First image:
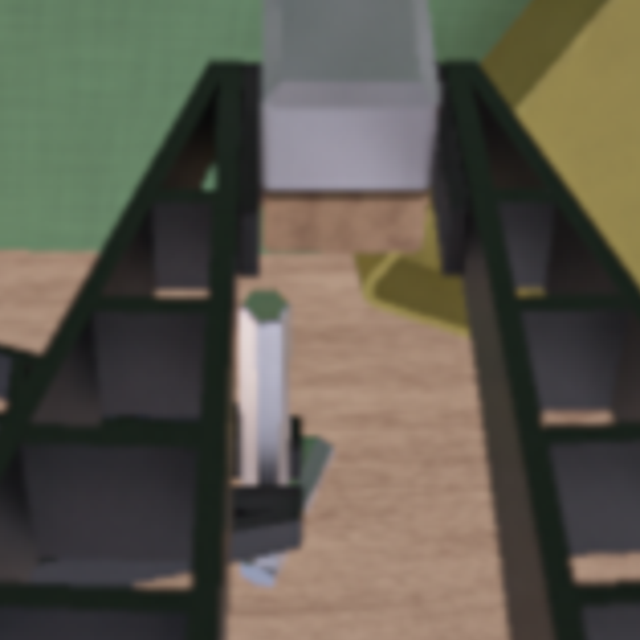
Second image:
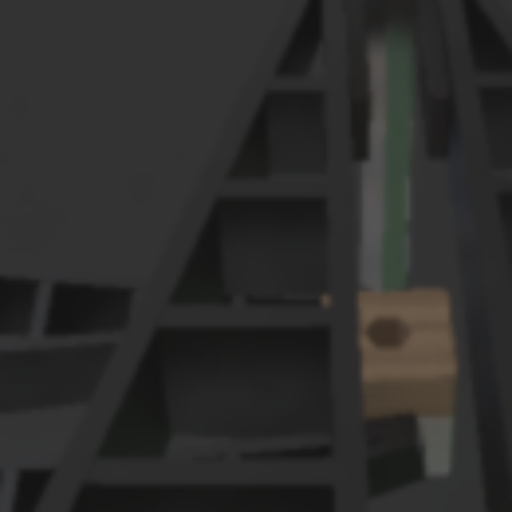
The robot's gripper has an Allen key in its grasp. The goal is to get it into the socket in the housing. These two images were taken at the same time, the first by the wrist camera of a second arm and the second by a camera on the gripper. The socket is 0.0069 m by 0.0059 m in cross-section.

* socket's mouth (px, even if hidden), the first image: (340, 191)
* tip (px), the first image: (265, 305)
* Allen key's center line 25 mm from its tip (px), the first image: (265, 419)
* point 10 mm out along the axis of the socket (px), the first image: (337, 249)
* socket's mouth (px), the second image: (388, 332)
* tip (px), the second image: (384, 279)
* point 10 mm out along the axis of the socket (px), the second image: (389, 282)
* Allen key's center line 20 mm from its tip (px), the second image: (386, 159)
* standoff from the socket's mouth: 19.0 mm
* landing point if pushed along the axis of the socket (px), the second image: (381, 377)
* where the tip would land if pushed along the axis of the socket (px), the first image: (265, 200)
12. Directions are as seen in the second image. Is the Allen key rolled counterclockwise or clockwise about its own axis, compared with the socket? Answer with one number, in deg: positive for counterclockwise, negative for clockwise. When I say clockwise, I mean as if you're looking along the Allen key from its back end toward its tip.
+22
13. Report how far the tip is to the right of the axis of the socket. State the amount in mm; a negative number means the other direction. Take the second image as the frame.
-0.7
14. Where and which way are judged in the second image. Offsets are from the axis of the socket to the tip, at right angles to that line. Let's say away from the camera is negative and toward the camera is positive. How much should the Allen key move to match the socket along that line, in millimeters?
-8.4 mm
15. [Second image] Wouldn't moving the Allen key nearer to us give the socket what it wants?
No
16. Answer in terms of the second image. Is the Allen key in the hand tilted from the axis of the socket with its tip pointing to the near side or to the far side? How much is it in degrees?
0°
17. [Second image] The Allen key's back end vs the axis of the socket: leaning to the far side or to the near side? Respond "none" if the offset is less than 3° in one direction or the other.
none
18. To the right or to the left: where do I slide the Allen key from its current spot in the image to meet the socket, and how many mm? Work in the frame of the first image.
To the right, 8.3 mm
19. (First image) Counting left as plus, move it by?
-8.3 mm
